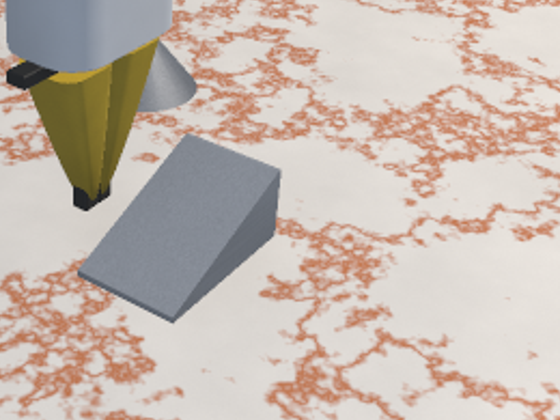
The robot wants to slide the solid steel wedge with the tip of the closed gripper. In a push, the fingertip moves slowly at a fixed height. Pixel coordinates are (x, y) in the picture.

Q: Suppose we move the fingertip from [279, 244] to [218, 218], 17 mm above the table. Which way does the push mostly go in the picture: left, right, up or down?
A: left

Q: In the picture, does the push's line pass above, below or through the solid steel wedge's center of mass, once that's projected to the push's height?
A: Through it

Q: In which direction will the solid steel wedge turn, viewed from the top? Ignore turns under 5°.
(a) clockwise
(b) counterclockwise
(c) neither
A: c
